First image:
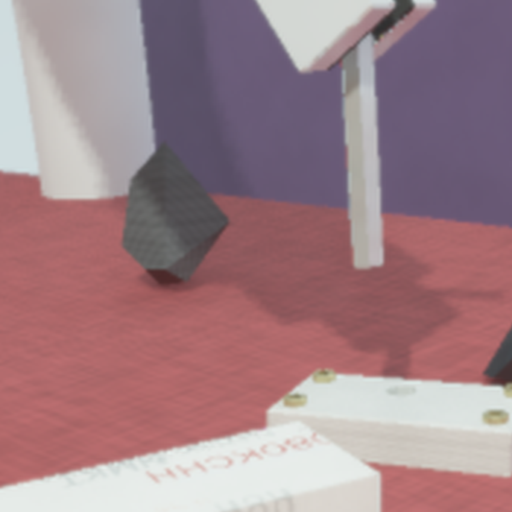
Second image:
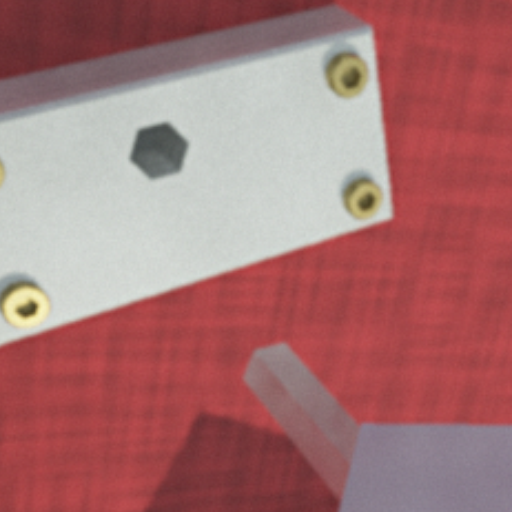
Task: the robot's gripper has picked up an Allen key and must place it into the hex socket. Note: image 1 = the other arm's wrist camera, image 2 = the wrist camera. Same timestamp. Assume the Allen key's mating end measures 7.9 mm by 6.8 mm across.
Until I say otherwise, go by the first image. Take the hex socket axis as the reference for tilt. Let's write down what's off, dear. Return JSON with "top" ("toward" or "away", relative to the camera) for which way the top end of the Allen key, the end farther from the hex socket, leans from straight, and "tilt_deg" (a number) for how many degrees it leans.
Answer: {"top": "away", "tilt_deg": 5}
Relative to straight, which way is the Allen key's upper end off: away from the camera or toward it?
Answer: Its upper end is off away from the camera.
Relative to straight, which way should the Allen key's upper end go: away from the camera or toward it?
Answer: Its upper end should go toward the camera.
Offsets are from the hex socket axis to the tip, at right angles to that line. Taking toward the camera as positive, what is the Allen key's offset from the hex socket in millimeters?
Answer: 12.9 mm
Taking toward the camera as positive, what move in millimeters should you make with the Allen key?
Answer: -12.9 mm
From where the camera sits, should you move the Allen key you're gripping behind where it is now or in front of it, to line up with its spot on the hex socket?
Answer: Behind
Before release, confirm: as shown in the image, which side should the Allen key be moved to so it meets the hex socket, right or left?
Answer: Right
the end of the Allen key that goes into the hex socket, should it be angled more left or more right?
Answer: left
